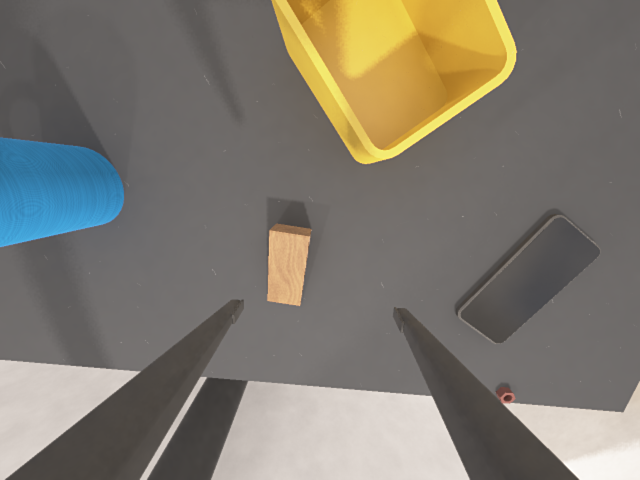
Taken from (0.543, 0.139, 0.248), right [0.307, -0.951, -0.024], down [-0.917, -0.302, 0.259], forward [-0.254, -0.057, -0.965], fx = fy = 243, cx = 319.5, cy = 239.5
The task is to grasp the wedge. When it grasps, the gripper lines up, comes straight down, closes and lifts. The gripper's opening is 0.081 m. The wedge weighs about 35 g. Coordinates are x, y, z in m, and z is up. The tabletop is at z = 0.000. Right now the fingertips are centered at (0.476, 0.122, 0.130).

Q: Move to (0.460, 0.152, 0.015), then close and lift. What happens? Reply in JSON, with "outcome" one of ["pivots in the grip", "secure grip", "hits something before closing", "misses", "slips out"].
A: {"outcome": "secure grip"}

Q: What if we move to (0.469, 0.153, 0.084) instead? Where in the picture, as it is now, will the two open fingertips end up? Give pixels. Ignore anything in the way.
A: (220, 266) and (331, 271)

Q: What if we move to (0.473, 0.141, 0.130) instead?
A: (208, 297) and (357, 305)

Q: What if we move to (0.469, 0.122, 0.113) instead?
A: (250, 298) and (381, 305)

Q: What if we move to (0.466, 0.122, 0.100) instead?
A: (255, 293) and (375, 300)
